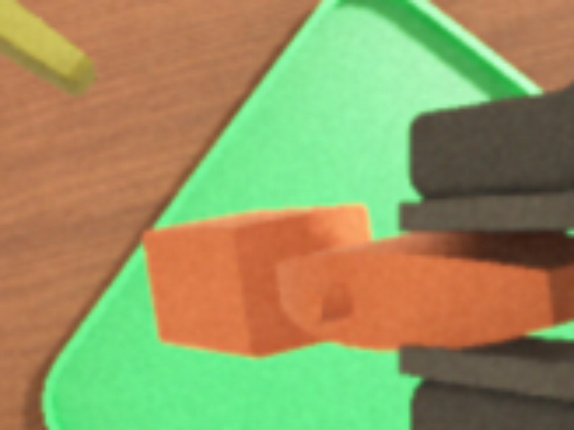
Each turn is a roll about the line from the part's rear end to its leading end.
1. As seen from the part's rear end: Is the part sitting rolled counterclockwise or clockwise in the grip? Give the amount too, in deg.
9 degrees counterclockwise

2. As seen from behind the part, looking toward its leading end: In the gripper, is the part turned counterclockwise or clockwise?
counterclockwise

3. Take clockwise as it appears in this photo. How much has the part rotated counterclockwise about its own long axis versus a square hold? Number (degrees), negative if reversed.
9

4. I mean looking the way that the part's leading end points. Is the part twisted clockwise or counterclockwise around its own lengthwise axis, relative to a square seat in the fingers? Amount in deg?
9 degrees counterclockwise
